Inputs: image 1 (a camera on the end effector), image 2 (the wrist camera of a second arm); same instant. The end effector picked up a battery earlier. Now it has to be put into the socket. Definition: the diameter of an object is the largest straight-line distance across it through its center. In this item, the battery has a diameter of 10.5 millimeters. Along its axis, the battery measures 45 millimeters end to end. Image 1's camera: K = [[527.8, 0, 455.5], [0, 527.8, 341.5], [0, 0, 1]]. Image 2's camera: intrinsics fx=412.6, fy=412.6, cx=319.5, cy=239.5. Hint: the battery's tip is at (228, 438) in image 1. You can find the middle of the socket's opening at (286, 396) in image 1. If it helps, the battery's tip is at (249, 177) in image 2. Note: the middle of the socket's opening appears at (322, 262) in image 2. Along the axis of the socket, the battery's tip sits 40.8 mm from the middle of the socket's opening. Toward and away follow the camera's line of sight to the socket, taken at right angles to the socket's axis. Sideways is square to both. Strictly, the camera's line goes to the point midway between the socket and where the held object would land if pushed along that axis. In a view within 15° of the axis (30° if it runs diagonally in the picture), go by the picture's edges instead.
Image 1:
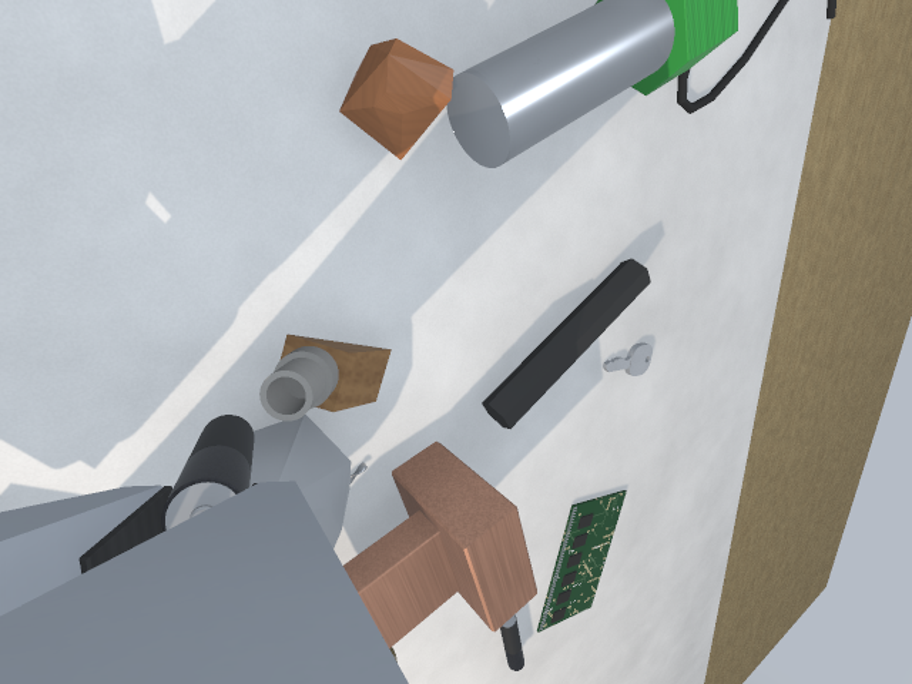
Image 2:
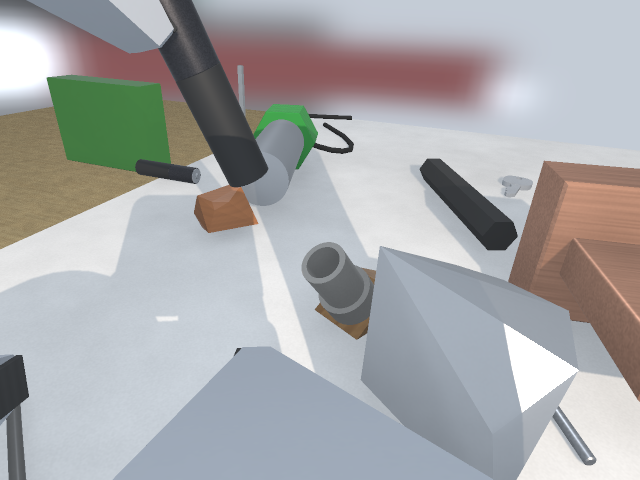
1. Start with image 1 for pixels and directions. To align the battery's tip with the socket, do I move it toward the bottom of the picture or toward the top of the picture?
Down
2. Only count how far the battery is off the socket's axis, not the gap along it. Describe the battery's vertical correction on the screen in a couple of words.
Move it down
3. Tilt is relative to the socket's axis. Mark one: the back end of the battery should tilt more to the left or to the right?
left
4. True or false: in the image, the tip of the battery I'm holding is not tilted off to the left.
False
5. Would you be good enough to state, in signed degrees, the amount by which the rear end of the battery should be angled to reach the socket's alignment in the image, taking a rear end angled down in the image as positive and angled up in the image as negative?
+6°
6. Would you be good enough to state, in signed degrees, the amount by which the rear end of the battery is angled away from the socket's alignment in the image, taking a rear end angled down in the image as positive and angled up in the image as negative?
-6°
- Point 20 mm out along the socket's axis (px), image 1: (262, 417)
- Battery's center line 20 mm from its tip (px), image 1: (220, 465)
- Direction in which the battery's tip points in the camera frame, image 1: [-0.34, -0.07, 0.94]
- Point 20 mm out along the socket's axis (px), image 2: (294, 226)
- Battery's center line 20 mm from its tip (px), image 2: (211, 99)
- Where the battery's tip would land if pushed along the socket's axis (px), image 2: (317, 261)
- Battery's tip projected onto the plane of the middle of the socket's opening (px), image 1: (285, 388)
